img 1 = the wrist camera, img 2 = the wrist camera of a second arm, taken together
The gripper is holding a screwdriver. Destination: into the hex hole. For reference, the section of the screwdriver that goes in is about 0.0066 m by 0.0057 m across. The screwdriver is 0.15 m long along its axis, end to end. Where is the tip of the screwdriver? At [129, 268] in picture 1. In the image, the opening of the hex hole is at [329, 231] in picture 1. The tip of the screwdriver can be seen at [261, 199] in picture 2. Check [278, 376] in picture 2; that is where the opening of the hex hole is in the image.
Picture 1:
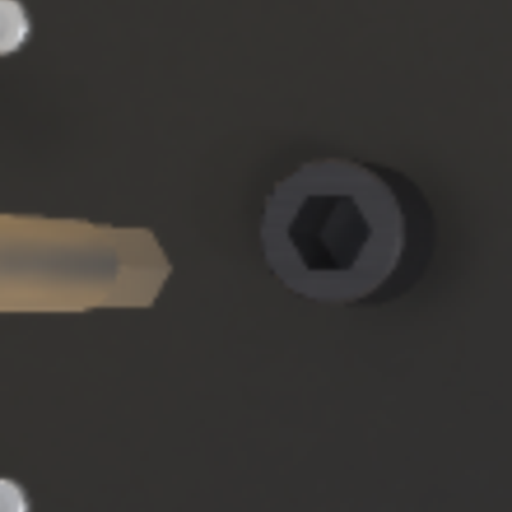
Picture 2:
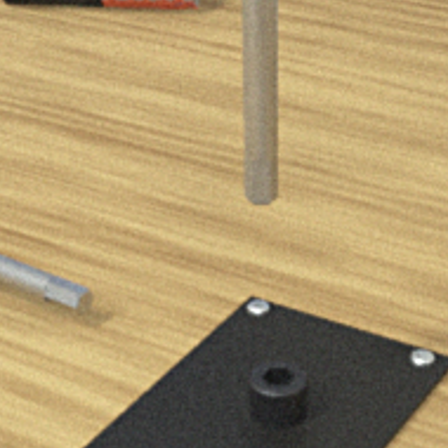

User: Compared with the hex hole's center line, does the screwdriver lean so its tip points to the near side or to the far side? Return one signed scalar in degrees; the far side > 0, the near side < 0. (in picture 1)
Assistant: 0.0
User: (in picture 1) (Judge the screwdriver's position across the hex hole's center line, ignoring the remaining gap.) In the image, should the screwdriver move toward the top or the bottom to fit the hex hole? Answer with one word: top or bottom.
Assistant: top
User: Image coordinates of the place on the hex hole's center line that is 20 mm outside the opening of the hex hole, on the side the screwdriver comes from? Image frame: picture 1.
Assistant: [239, 225]
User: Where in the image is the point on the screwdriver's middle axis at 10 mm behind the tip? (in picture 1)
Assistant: [72, 266]
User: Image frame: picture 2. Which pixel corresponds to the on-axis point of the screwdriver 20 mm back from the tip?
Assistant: [260, 105]
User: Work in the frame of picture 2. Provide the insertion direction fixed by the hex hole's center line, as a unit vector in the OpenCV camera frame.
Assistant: [0.02, 0.87, 0.49]
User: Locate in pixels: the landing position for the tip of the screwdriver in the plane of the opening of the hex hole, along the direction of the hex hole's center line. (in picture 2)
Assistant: [263, 371]
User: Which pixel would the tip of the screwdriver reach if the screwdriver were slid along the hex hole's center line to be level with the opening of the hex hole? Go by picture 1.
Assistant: [327, 276]
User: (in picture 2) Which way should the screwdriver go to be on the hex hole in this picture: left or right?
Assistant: right
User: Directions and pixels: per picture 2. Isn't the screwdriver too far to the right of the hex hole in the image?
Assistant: No
